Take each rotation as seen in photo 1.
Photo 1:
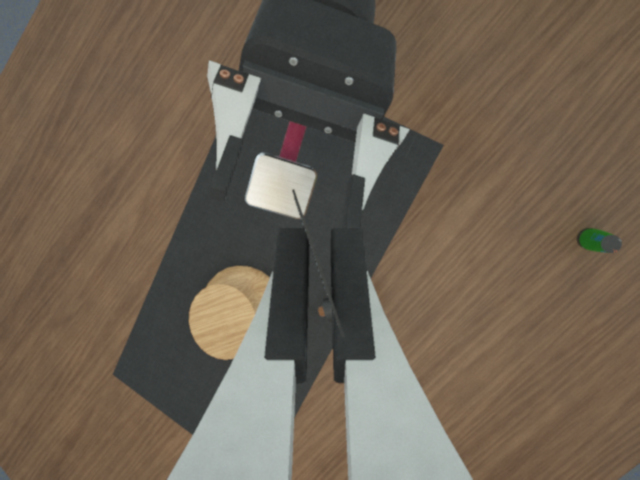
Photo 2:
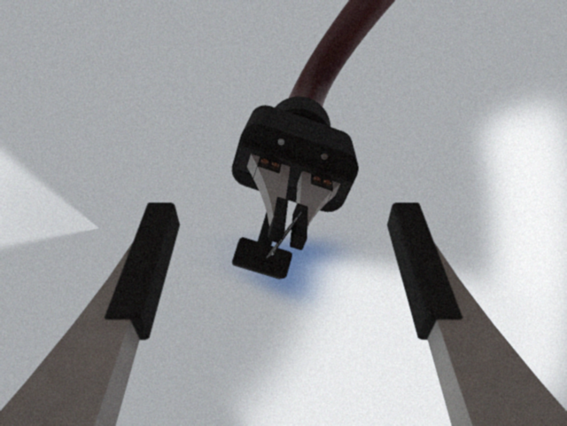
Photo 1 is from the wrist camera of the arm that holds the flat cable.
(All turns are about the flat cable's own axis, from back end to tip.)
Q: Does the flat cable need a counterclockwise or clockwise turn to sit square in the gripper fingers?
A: Clockwise

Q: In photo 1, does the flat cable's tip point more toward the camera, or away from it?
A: Away
